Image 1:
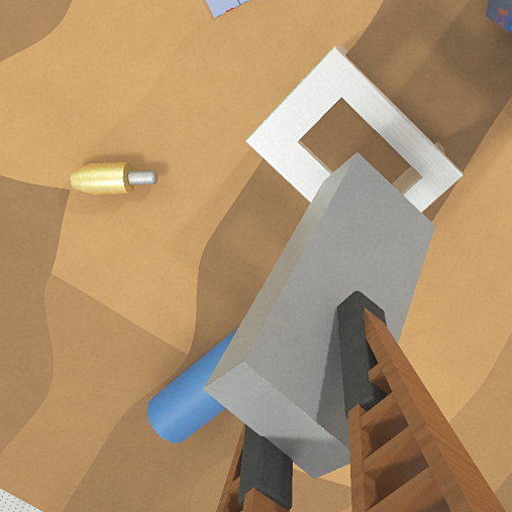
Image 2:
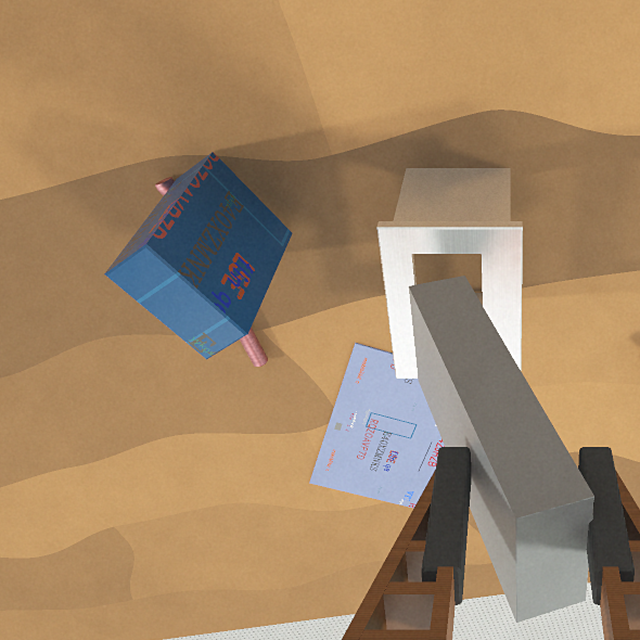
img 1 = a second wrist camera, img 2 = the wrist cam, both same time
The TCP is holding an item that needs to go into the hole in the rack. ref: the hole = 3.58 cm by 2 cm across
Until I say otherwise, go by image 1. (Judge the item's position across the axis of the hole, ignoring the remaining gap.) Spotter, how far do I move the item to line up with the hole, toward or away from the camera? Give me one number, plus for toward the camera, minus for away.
+5.2 mm

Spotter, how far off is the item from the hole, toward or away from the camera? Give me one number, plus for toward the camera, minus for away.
-5.2 mm

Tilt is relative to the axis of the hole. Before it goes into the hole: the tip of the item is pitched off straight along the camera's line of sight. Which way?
Toward the lens

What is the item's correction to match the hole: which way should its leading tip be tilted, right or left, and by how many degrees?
Left, 10 degrees

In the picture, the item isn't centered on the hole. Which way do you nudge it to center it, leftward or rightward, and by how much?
Leftward, 7.7 mm

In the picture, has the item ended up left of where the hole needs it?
No
